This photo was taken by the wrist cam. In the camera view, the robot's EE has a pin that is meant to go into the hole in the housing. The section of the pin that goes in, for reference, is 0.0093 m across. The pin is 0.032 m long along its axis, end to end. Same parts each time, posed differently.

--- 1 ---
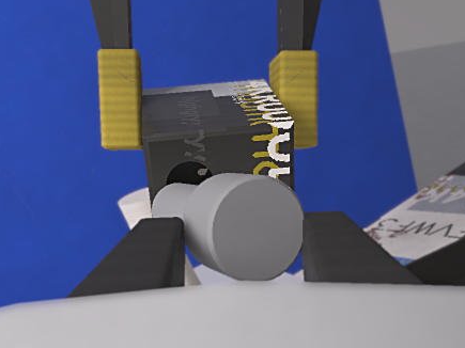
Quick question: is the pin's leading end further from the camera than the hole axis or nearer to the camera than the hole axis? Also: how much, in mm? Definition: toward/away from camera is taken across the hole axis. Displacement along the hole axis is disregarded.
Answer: Nearer, 4.8 mm

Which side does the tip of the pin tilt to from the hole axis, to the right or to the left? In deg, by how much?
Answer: Left, 18 deg

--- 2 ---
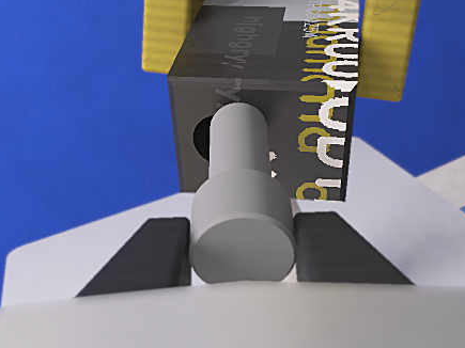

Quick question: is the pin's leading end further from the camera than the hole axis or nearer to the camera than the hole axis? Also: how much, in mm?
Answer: Nearer, 4.4 mm

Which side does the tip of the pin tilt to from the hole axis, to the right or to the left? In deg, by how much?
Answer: Left, 9 deg

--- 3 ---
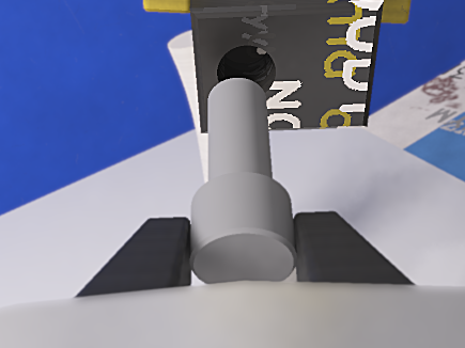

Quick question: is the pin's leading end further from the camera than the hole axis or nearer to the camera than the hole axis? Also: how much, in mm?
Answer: Nearer, 0.1 mm

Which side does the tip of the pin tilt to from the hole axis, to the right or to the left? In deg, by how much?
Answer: 0 deg

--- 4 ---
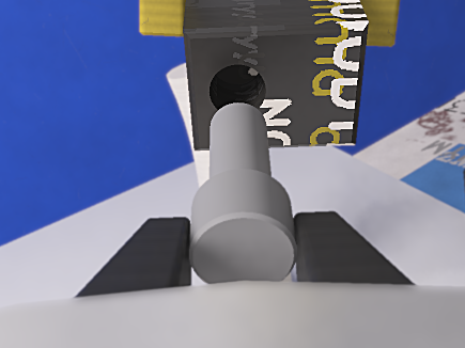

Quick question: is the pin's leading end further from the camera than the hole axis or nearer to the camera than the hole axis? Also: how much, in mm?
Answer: Further, 1.4 mm

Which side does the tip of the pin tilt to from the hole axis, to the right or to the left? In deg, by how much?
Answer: 0 deg

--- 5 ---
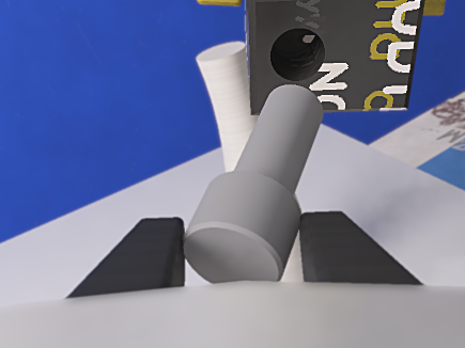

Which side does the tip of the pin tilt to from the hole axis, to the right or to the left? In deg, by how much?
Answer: Right, 21 deg

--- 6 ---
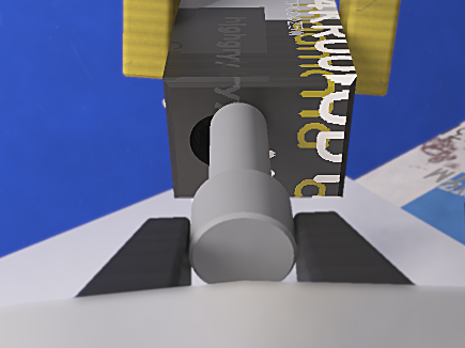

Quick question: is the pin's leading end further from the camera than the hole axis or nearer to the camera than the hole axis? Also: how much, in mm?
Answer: Nearer, 2.8 mm

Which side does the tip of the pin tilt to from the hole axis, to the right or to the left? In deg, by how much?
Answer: Left, 2 deg

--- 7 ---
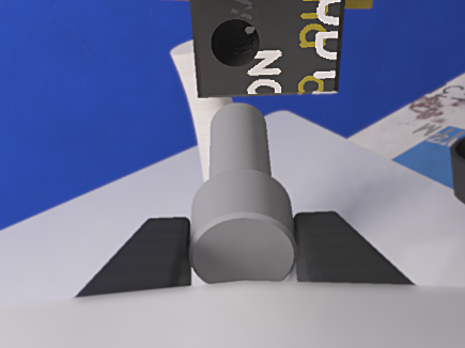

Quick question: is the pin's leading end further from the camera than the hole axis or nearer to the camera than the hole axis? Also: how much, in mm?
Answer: 0.0 mm

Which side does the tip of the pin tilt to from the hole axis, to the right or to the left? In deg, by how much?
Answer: 0 deg

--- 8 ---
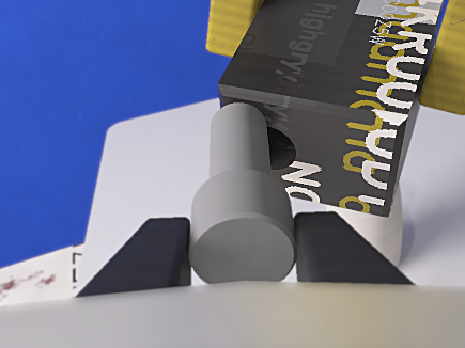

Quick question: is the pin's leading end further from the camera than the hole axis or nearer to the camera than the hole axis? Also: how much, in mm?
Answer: Nearer, 3.3 mm

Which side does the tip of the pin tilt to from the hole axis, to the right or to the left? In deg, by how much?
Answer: Left, 15 deg
